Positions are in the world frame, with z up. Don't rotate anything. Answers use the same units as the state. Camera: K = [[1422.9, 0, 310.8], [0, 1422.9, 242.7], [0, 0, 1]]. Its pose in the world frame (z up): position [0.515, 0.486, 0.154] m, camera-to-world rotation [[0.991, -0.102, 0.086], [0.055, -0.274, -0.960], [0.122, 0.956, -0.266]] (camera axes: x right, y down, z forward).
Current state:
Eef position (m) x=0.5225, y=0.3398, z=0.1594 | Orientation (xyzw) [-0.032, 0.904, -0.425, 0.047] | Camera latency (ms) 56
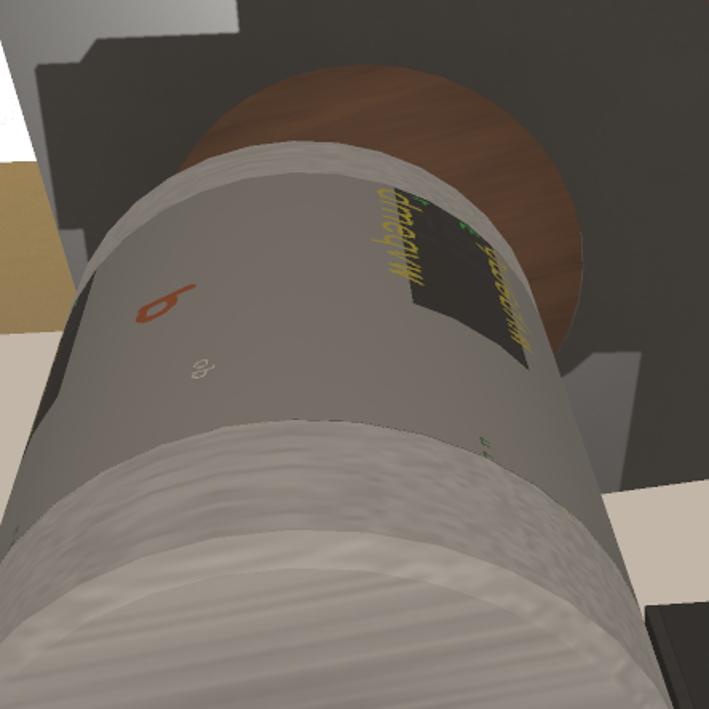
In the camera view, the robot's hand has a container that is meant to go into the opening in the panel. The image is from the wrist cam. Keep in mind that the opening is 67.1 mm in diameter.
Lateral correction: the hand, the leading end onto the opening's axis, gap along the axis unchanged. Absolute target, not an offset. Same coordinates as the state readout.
x=0.5303, y=0.3416, z=0.1596
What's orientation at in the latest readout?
[-0.032, 0.904, -0.425, 0.047]
